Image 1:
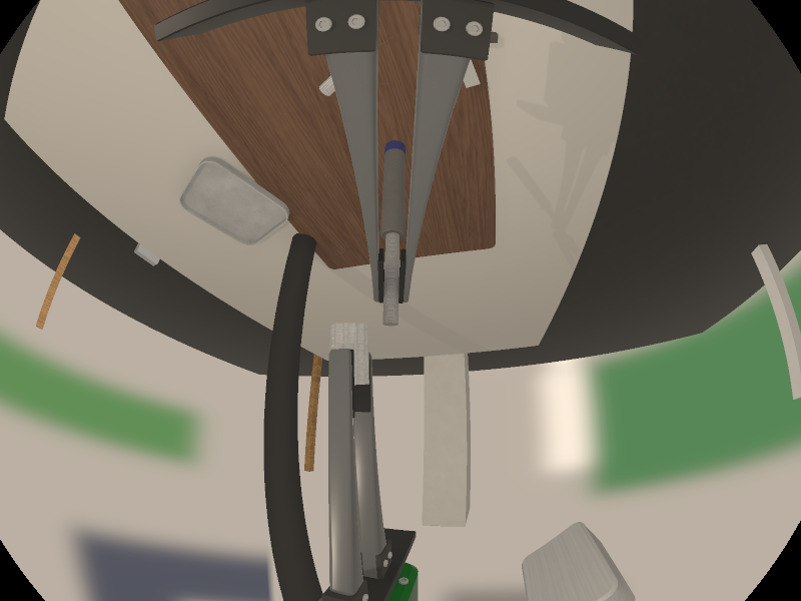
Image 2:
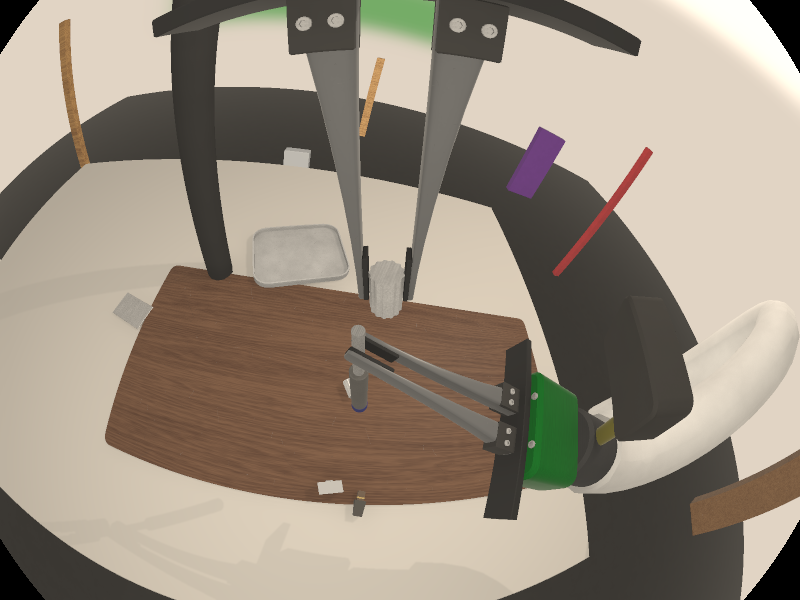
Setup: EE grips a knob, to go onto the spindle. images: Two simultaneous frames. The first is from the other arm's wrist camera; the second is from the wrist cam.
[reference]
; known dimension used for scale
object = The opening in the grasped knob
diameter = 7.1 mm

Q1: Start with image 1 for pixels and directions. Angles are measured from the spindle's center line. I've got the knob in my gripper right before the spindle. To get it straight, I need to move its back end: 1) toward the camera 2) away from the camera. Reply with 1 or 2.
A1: 1
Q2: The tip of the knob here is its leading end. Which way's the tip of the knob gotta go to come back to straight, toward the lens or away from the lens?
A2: Away
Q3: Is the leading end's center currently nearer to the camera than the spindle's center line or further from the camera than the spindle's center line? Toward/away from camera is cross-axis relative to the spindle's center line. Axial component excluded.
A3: nearer
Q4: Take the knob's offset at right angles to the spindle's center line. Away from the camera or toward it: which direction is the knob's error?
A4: Toward the camera.
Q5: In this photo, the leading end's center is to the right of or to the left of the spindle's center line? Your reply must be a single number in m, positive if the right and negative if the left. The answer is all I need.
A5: -0.0174
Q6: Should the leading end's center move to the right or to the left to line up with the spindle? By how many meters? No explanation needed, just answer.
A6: right, 0.0174 m
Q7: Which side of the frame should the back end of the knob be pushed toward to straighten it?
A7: Left
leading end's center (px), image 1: (349, 325)
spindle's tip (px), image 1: (390, 324)
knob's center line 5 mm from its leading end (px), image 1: (349, 337)
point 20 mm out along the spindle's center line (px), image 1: (389, 369)
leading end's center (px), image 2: (385, 305)
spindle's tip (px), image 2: (358, 330)
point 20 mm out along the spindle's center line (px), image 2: (358, 303)
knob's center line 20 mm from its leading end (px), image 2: (386, 278)
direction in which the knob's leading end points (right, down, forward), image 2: [-0.04, 0.63, 0.77]
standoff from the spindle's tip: 0.0028 m
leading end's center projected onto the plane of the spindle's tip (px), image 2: (385, 309)
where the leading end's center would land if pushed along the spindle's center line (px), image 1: (350, 319)
